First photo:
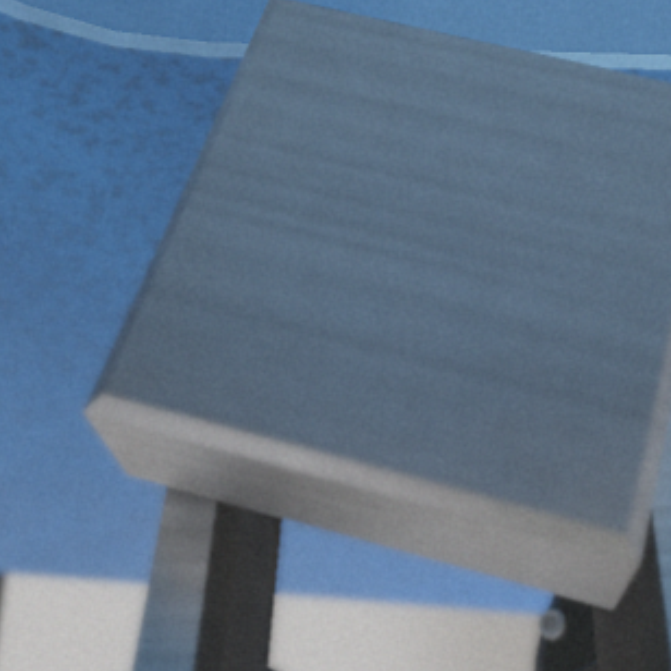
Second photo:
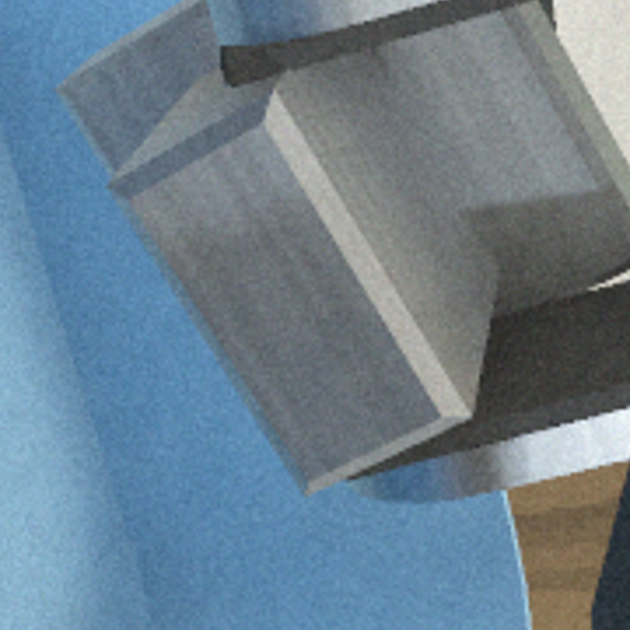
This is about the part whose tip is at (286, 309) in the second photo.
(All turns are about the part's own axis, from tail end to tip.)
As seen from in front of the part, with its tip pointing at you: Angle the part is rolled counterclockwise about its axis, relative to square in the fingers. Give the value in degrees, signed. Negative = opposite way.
16

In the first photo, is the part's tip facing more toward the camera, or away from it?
Away
